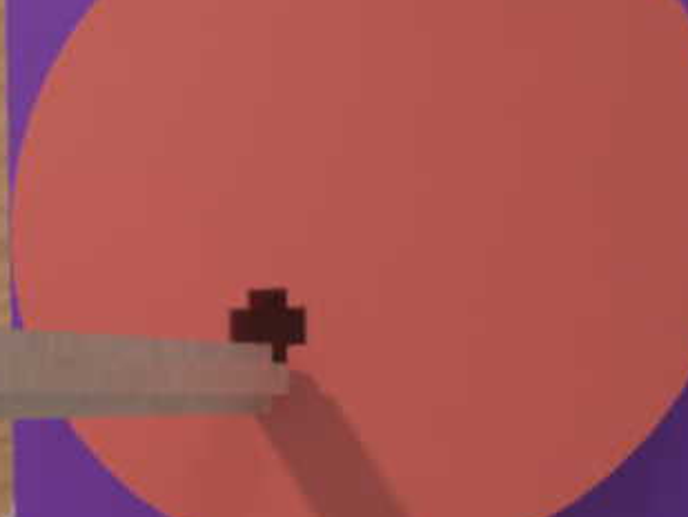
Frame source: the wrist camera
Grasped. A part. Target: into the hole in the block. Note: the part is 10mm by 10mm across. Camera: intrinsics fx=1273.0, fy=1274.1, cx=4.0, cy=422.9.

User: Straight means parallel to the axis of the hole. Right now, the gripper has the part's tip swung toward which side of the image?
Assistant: Right
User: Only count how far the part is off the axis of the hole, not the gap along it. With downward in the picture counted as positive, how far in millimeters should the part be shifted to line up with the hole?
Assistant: -8 mm
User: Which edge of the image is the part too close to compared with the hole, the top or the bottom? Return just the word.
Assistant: bottom
